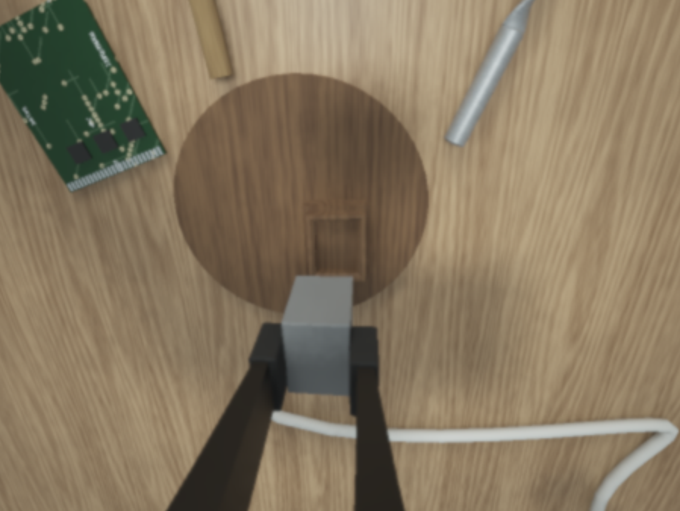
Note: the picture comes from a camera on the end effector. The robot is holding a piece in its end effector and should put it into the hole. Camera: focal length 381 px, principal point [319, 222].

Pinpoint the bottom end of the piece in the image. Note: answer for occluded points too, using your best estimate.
[325, 308]
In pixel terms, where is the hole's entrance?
[336, 249]
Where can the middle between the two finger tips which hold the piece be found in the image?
[320, 349]
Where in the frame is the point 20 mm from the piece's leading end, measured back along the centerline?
[318, 351]
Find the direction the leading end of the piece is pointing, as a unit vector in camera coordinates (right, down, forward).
[0.11, -0.38, 0.92]
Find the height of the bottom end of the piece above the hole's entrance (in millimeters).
41 mm
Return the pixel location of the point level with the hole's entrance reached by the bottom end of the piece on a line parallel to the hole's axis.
[330, 250]
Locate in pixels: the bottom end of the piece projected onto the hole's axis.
[334, 307]
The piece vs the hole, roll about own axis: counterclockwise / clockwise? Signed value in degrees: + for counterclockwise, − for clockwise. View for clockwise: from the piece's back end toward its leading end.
0
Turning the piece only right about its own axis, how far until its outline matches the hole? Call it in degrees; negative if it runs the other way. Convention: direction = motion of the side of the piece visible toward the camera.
0
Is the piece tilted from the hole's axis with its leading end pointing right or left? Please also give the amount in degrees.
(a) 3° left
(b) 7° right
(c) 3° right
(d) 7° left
c
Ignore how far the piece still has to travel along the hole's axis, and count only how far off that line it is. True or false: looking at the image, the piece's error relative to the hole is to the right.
False
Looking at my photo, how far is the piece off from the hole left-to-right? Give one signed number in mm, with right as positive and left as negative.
-3 mm
